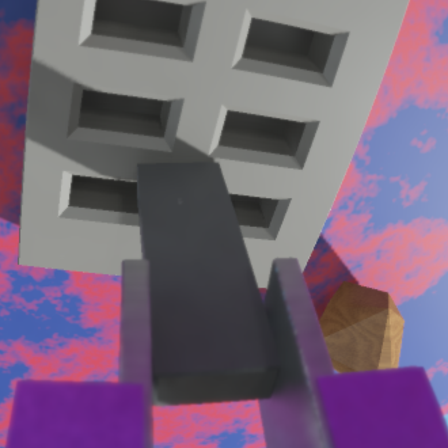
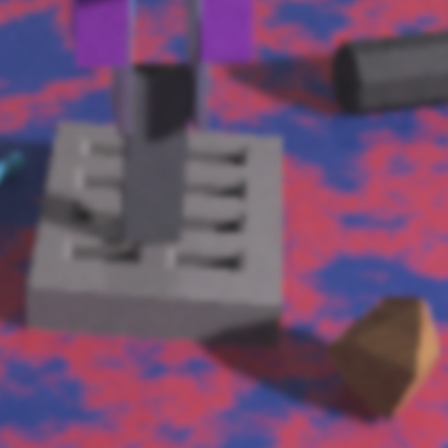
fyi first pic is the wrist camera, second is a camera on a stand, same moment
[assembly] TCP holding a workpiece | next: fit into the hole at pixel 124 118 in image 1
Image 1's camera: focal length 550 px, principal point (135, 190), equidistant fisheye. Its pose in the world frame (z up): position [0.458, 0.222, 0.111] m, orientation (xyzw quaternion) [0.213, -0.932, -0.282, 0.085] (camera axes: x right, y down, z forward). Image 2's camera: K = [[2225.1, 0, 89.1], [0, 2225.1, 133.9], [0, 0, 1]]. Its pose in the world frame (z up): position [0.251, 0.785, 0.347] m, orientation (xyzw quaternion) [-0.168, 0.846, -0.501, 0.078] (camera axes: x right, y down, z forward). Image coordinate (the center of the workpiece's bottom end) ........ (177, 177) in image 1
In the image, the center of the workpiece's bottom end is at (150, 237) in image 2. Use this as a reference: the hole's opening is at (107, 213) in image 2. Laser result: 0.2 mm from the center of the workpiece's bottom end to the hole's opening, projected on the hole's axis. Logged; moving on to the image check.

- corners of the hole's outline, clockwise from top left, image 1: (82, 93), (172, 105), (164, 142), (77, 131)
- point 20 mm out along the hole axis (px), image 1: (127, 173)
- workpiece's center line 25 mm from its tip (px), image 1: (192, 254)
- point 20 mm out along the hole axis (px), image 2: (110, 153)
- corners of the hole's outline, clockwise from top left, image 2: (78, 203), (138, 207), (137, 222), (76, 218)
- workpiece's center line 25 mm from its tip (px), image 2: (154, 160)
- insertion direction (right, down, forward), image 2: [-0.04, 0.87, 0.49]
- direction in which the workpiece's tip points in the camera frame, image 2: [-0.04, 0.88, 0.47]
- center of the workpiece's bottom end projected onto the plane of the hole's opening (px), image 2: (150, 237)
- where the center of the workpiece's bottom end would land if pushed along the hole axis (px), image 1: (177, 176)
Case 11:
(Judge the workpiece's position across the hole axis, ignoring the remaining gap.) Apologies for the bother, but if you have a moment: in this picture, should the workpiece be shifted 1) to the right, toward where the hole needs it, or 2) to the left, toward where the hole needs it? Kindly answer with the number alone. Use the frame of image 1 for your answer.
2
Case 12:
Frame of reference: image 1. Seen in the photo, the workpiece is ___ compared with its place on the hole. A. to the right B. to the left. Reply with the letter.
A
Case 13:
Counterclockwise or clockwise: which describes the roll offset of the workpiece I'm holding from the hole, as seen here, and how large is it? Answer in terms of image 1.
Counterclockwise, 10°.
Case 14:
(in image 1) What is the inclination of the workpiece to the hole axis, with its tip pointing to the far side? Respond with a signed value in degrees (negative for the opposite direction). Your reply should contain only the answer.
1
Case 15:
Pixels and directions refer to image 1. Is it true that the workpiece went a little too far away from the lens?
Yes
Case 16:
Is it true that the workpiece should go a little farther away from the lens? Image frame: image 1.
No
